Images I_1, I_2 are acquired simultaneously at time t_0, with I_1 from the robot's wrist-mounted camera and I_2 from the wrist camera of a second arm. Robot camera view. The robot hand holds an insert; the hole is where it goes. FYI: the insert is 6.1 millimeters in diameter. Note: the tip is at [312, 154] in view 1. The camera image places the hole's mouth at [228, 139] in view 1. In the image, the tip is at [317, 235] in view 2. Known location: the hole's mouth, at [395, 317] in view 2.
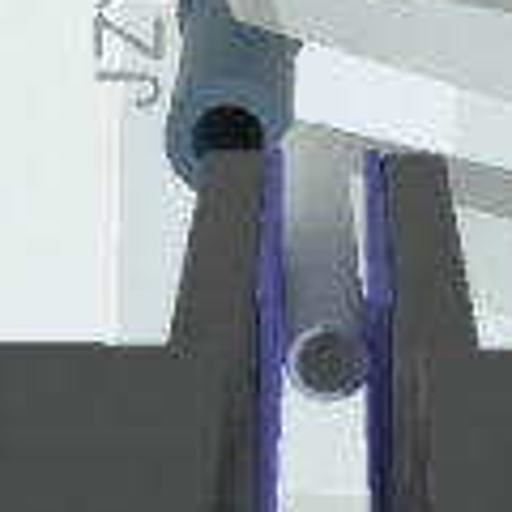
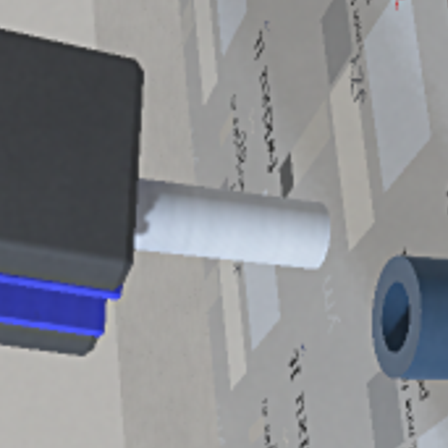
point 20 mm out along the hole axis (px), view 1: [214, 255]
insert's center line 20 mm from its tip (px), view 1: [321, 276]
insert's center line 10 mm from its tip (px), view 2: [212, 223]
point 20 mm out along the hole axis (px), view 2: [200, 307]
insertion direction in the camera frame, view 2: [0.91, 0.00, 0.42]
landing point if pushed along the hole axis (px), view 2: [421, 243]
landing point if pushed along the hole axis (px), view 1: [313, 99]
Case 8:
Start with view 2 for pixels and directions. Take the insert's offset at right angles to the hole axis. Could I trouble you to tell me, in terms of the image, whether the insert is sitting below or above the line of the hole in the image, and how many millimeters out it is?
Above, 7 mm
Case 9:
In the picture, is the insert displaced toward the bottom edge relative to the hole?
No
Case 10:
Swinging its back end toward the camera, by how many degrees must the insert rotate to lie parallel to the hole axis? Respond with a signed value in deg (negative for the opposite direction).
-2
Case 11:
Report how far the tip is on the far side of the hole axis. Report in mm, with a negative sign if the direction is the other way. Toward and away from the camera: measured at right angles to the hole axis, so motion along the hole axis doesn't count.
-5
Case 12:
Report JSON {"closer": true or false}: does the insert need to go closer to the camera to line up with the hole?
{"closer": false}
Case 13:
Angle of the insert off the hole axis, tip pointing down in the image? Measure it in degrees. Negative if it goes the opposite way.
2
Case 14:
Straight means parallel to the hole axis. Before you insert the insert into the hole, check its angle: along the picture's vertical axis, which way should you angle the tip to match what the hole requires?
Up
